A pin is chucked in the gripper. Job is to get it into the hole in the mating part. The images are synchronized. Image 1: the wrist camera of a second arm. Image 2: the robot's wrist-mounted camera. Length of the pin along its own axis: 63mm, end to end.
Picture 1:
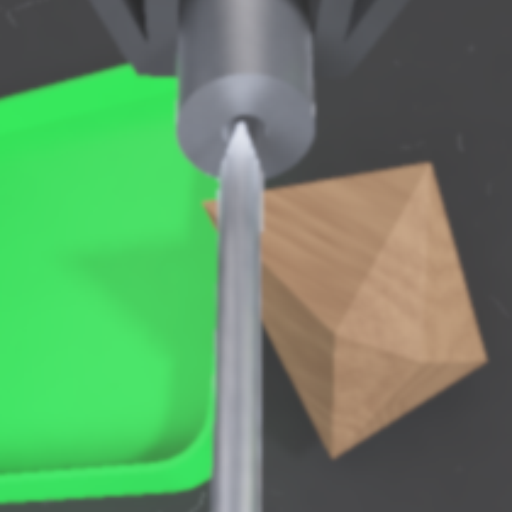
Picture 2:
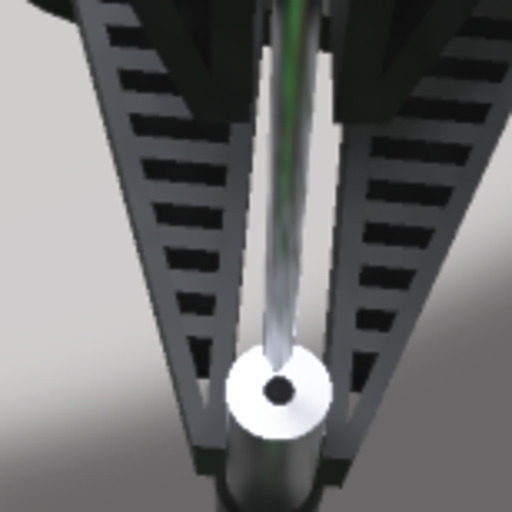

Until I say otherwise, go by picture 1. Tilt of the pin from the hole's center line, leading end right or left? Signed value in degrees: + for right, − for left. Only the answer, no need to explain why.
1.2
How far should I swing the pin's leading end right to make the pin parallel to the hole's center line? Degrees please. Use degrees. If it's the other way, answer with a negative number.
-1.2
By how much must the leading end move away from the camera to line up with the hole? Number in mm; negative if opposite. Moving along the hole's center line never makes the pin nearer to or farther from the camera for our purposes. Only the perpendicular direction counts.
1.6
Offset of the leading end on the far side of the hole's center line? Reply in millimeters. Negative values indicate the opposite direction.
-1.6
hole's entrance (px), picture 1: (244, 132)
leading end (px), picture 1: (241, 125)
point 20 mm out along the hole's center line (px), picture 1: (247, 350)
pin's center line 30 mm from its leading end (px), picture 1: (235, 483)
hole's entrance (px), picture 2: (279, 390)
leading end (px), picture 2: (276, 372)
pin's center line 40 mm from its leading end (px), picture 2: (291, 108)
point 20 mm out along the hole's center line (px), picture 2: (289, 287)
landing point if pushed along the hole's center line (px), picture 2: (276, 376)
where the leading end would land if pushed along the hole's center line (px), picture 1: (241, 116)
